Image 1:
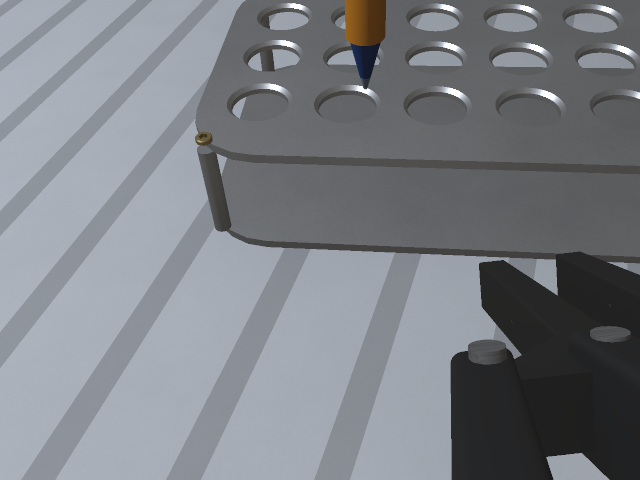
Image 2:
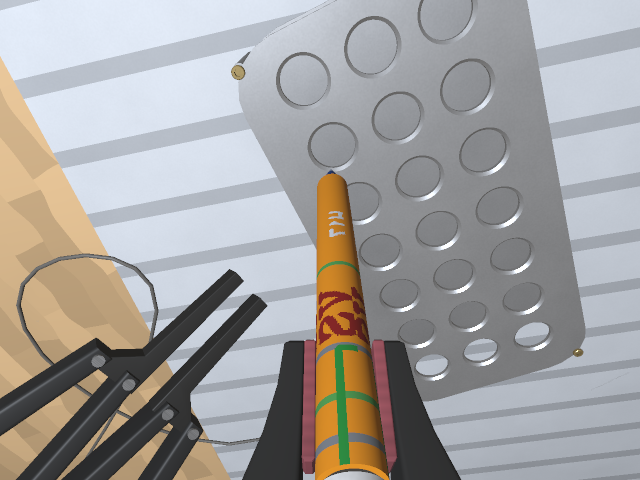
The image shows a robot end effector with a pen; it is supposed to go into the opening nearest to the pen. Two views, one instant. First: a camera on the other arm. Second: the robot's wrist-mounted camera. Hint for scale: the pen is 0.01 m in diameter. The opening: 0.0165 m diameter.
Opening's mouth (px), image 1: (347, 103)
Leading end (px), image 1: (365, 88)
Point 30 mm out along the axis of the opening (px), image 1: (344, 1)
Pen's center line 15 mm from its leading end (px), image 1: (365, 37)
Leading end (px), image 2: (331, 170)
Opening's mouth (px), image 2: (333, 147)
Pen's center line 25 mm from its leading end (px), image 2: (333, 200)
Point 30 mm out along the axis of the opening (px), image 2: (335, 178)
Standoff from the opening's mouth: 0.72 cm
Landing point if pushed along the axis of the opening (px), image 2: (330, 163)
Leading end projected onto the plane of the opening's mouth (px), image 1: (365, 110)
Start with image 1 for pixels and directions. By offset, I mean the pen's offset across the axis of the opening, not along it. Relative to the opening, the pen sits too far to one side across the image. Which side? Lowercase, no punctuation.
right
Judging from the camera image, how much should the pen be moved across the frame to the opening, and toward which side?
5.0 mm toward the left
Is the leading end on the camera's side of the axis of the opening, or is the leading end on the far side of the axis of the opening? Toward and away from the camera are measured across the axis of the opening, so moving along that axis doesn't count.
Camera's side
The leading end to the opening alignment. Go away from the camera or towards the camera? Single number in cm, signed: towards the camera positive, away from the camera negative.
-0.38
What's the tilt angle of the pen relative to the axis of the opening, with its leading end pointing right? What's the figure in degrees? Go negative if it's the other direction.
0
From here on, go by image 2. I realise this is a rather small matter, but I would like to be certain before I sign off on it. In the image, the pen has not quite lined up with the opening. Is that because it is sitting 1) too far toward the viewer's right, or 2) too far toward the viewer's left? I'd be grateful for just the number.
2
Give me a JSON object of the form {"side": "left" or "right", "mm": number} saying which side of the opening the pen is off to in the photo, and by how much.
{"side": "left", "mm": 1.4}
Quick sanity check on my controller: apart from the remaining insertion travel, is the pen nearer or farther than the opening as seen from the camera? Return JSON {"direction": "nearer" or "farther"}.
{"direction": "farther"}
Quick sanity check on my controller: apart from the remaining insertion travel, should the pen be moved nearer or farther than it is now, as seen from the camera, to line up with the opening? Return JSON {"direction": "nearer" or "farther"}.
{"direction": "nearer"}
